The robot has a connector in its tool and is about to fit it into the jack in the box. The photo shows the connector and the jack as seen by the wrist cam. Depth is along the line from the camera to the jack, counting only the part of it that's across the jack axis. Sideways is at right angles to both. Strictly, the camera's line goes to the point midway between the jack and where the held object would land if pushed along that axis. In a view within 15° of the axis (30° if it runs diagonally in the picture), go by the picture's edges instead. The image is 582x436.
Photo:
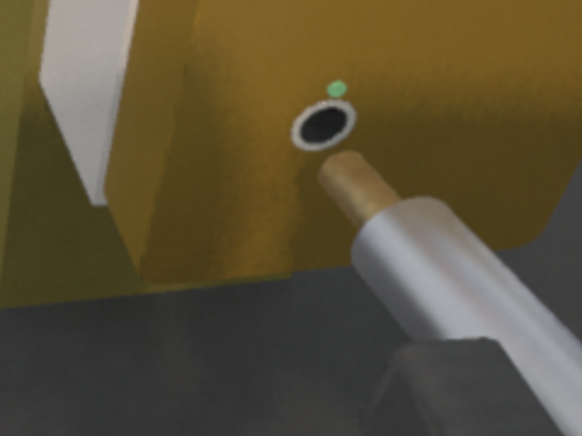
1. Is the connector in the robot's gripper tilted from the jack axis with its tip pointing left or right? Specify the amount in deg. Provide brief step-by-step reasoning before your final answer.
Tip at [336, 165]
30 mm back along its center line: [550, 406]
If it were straight, that would be at [528, 421]
The difference has a component of 26.9 px right
At about 12.13 px/mm, that's 26.9 / 12.13 = 2.2 mm
Its tail end leans asin(2.2 / 30) = 4° that way, so its tip points left
=> 4 degrees left
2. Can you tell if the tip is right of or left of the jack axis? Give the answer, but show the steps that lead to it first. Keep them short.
Tip at [336, 165], jack at [323, 125]
Gap along the axis ≈ 5.7 mm
Pushed straight in, it lands at [309, 129]
Its miss has a component of 13.5 px left
Scale that way ≈ 8.65 px/mm
Offset = 13.5 / 8.65 = 1.6 mm
=> left
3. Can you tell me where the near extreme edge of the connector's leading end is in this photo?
[329, 156]
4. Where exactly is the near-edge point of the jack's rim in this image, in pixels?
[313, 112]
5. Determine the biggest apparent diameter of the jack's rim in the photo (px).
52
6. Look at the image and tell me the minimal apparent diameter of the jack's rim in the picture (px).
33
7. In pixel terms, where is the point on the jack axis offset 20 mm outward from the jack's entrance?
[431, 265]
